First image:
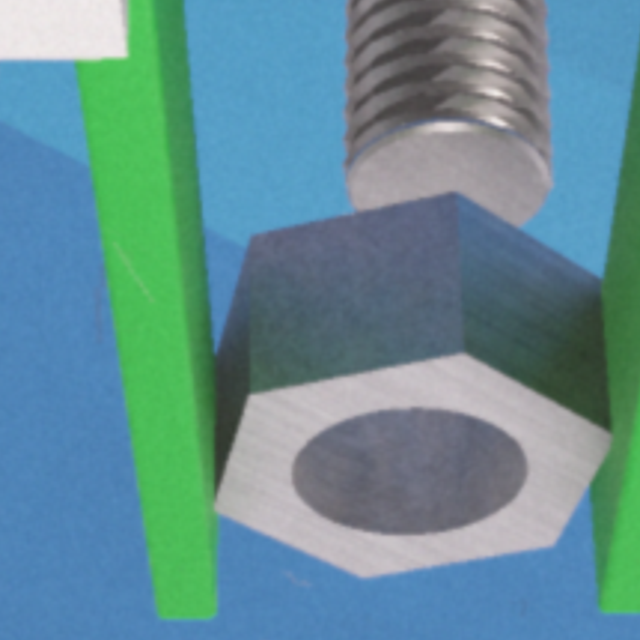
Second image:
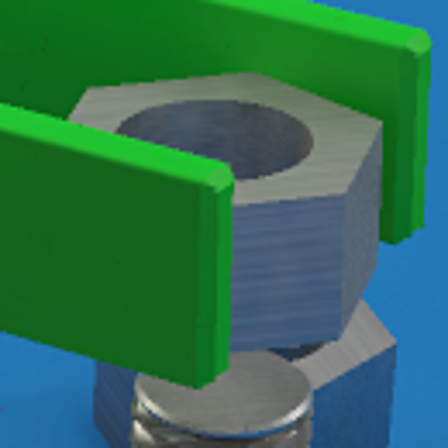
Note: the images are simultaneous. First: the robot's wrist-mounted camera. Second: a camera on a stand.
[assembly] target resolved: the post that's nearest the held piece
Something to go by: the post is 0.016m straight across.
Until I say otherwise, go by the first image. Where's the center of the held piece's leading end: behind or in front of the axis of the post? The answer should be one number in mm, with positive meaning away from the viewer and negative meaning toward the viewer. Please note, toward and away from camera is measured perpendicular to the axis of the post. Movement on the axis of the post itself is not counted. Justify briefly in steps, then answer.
The first image: leading end at x=404, y=316, post at x=448, y=191
The second image: leading end at x=210, y=286, post at x=224, y=384
Let g be the gap along the axis, d the offset away from the first image's camera, and s the offset to the right in the first image
s ≈ -3.3 mm
In the first image it looks 8.8 mm out along the axis: 0.81 g + 0.59 d + 0.01 s = 8.8
In the second image it looks -1.7 mm across the axis (right is positive): 0.89 d + 0.46 s = -1.7
Solving: g = 11.1 mm, d = -0.2 mm
So: -0.2

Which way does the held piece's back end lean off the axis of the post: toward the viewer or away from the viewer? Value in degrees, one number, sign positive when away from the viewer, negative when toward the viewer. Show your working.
If it were straight, the held piece would be seen about 57° from end-on
It's seen about 54° from end-on
Its back end leans 57 - 54 = 3° toward the viewer, so its leading end points away from the viewer
So: -3

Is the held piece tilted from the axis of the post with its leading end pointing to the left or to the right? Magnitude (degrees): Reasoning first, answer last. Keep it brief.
Leading end at x=404, y=316
10 mm back along its center line: x=408, y=431
If it were straight, that would be at x=405, y=435
The difference has a component of 3.2 px to the right
At about 14.03 px/mm, that's 3.2 / 14.03 = 0.2 mm
Its back end leans asin(0.2 / 10) = 1° that way, so its leading end points to the left
So: Left, 1°

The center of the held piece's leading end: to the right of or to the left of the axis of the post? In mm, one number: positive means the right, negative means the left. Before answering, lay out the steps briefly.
Leading end at x=404, y=316, post at x=448, y=191
Gap along the axis ≈ 11.1 mm
Pushed straight on, it lands at x=404, y=190
Its miss has a component of 43.7 px to the left
Scale that way ≈ 13.33 px/mm
Offset = 43.7 / 13.33 = 3.3 mm
So: -3.3
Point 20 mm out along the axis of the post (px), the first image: x=450, y=423
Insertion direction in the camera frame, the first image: [0.01, -0.91, 0.41]
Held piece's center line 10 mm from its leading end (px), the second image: x=212, y=179
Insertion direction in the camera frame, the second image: [-0.01, 0.87, 0.50]
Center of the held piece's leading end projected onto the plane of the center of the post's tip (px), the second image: x=203, y=398

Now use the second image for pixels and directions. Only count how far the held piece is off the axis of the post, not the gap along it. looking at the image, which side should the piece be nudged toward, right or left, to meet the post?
right

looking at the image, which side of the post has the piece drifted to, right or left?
left
